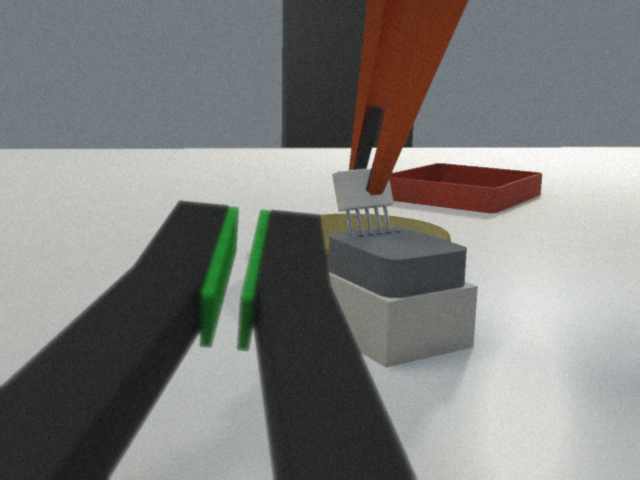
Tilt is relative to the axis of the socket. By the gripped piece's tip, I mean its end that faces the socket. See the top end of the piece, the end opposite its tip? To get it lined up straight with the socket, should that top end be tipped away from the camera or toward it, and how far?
Toward the camera, 17 degrees.

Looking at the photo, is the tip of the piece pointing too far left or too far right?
It's pointing too far right.

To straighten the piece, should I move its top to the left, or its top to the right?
Top to the right

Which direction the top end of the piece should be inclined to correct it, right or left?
It should be inclined to the right.

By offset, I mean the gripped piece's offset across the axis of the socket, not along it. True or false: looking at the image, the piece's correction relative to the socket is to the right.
True

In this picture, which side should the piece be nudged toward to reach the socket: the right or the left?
It should be nudged toward the right.

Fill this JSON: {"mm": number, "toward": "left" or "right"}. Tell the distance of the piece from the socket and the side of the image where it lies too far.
{"mm": 3.8, "toward": "left"}
